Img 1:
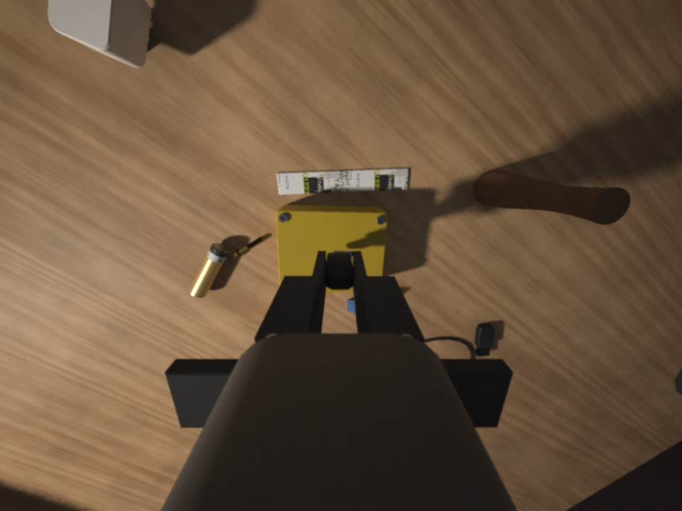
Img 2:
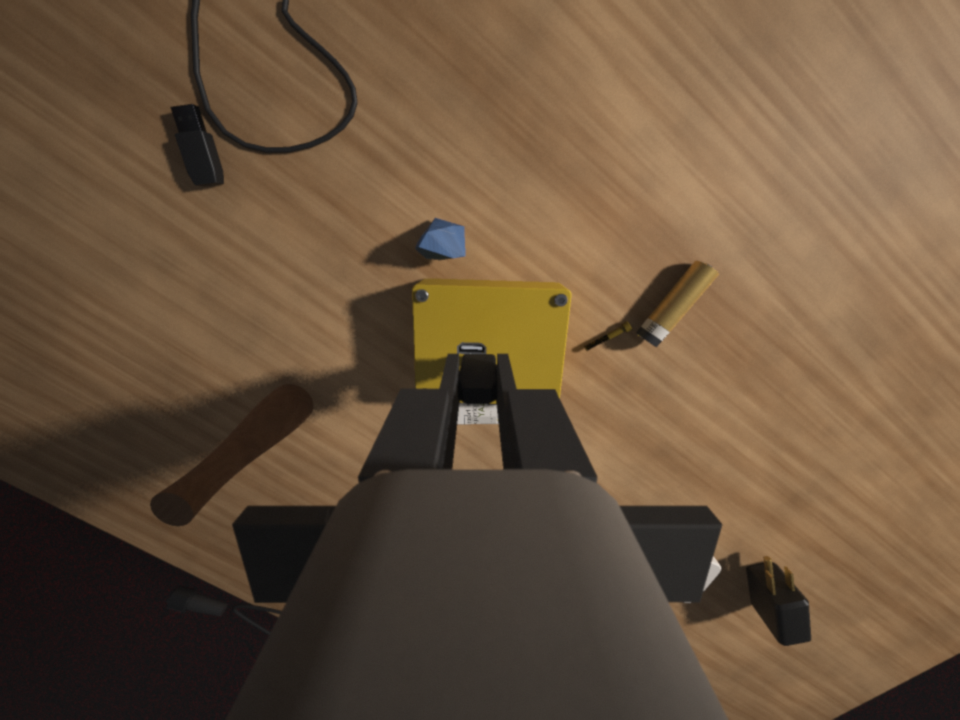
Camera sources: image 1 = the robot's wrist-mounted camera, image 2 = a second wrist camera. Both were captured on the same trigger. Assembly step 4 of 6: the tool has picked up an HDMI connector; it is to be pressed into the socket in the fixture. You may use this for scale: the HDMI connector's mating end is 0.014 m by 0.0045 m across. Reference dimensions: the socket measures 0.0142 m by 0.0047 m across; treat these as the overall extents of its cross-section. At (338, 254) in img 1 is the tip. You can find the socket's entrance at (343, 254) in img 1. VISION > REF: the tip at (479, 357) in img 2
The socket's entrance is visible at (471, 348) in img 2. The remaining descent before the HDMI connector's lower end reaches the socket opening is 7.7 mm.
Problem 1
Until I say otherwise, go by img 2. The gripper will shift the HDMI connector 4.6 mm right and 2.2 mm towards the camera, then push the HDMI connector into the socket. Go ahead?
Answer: No. That move goes the wrong way. Move the HDMI connector 4.6 mm left and 2.2 mm towards the camera. Then slide it straight in.
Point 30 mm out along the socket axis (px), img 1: (345, 269)
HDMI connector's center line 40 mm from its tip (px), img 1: (339, 278)
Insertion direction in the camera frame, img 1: [-0.03, -0.33, 0.94]
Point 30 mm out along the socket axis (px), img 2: (468, 368)
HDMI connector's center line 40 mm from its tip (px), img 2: (477, 388)
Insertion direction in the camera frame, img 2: [0.02, -0.33, 0.94]
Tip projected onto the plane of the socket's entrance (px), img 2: (479, 353)
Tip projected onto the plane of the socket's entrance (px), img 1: (338, 251)
